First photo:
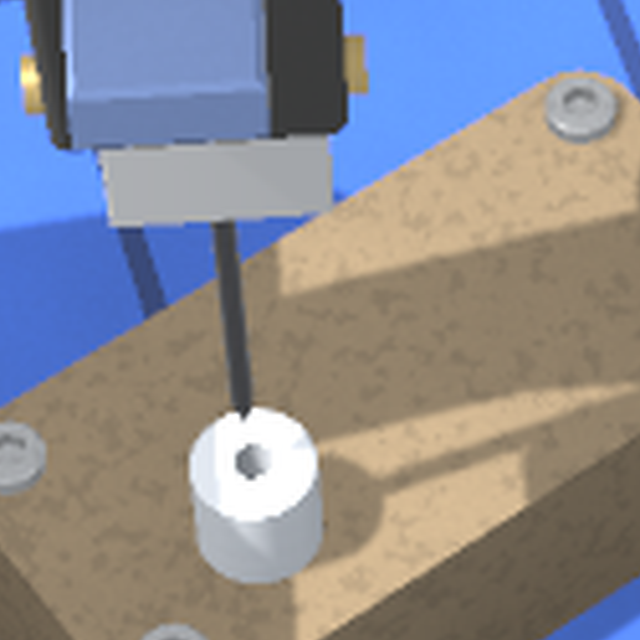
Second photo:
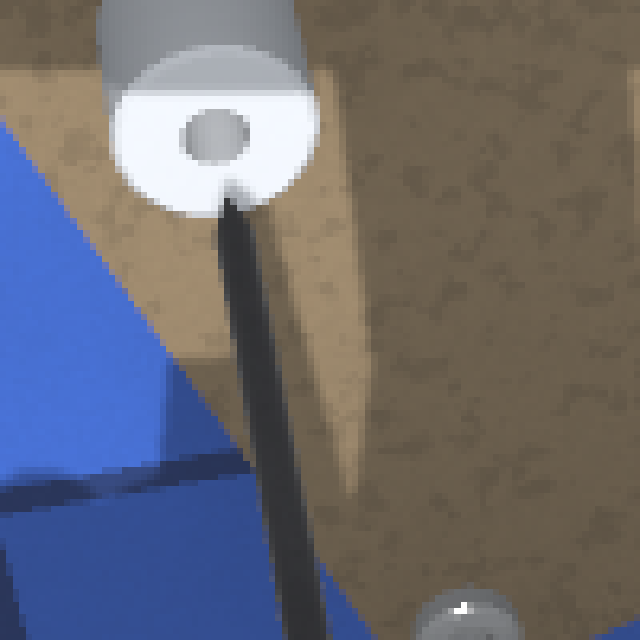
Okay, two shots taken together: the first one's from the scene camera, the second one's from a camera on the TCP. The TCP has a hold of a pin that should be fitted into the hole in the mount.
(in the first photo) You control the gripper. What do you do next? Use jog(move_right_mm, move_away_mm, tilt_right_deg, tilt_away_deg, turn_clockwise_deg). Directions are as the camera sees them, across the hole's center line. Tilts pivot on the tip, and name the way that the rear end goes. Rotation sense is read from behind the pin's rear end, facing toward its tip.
jog(0.4, 0.0, 0, 0, 0)
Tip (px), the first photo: (244, 421)
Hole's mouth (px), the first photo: (253, 461)
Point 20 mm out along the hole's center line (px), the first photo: (239, 331)
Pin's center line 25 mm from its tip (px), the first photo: (226, 254)
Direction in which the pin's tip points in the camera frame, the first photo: [-0.02, 0.62, 0.79]
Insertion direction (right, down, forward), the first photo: [-0.02, 0.62, 0.79]
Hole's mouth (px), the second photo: (215, 136)
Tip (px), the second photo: (227, 198)
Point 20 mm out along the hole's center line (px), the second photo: (256, 363)
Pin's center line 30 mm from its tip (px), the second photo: (297, 582)
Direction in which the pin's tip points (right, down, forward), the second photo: [0.02, -0.59, 0.81]
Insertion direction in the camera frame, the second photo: [0.02, -0.59, 0.81]
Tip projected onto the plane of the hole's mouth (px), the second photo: (215, 130)
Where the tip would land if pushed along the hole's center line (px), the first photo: (248, 461)
